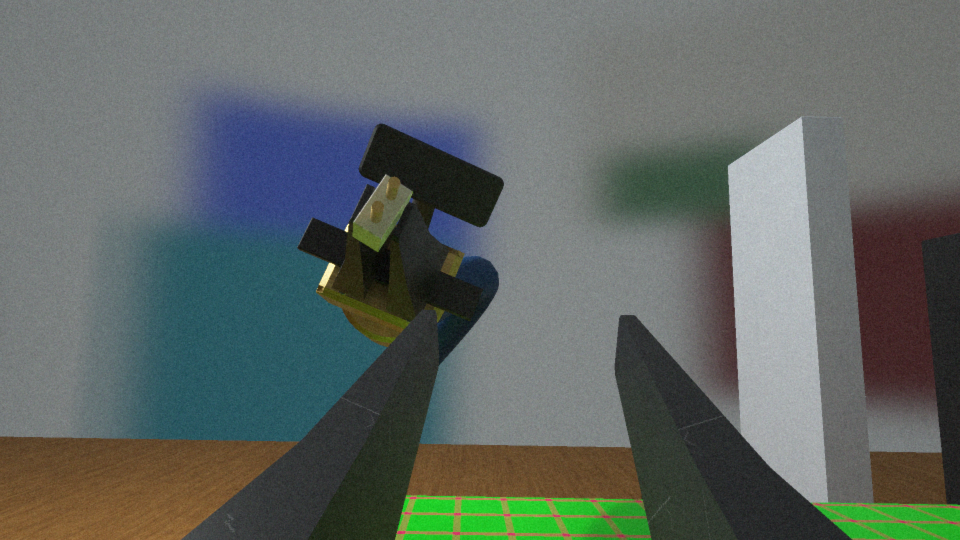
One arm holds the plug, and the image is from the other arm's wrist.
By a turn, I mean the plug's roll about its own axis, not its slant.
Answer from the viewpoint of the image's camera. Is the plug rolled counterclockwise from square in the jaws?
No

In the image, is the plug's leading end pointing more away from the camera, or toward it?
Toward
